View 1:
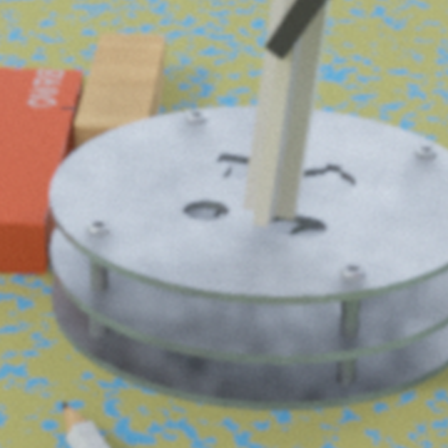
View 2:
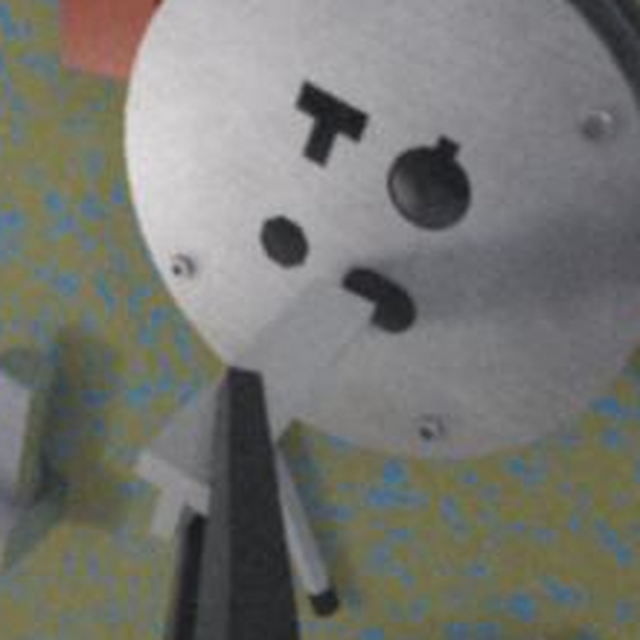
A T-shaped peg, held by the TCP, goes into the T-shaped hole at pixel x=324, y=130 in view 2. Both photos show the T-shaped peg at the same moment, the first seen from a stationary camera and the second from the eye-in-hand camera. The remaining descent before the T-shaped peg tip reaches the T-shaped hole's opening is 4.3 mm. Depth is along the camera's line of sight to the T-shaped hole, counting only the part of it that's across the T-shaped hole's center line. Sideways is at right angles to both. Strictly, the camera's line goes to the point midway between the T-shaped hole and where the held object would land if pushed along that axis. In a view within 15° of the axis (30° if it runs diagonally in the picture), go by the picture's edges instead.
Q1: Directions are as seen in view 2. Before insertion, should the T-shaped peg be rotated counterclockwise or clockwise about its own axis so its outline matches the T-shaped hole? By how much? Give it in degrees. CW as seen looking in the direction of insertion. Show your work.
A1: Across its tip, its midline runs from [308, 302] to [365, 331]
Matched to the T-shaped hole, that would run from [308, 300] to [364, 332]
So it's rolled about 3° counterclockwise
Final answer: clockwise, 3°
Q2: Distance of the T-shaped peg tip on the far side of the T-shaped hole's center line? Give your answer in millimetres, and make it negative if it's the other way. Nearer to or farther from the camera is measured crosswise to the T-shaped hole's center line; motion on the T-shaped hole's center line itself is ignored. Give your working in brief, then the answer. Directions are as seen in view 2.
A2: View 2: tip at [336, 316], T-shaped hole at [324, 130]
View 1: tip at [266, 217], T-shaped hole at [240, 167]
Let g be the gap along the axis, d the offset away from view 2's camera, and s the offset downward in view 2
s ≈ 32.3 mm
In view 2 it looks 19.1 mm out along the axis: 0.56 g + 0.82 d - 0.13 s = 19.1
In view 1 it looks -13.0 mm out along the axis: 0.91 g - 0.31 d - 0.28 s = -13.0
Solving: g = 4.3 mm, d = 25.5 mm
Final answer: +25.5
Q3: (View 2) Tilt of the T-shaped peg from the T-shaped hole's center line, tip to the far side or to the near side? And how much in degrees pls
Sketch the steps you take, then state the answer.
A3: Tip at [336, 316]
50 mm back along its center line: [229, 438]
If it were straight, that would be at [204, 446]
The difference has a component of 22.4 px to the near side
At about 3.78 px/mm, that's 22.4 / 3.78 = 5.9 mm
Its rear end leans asin(5.9 / 50) = 7° that way, so its tip points to the far side
Final answer: far side, 7°
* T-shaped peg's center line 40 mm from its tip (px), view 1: [287, 74]
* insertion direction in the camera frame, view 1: [0.01, 0.88, 0.48]
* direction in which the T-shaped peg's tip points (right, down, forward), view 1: [-0.10, 0.90, 0.42]
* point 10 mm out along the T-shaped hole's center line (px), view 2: [300, 145]
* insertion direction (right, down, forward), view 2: [0.50, -0.36, 0.79]
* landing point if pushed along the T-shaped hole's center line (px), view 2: [345, 307]
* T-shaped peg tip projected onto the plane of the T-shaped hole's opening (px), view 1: [265, 231]
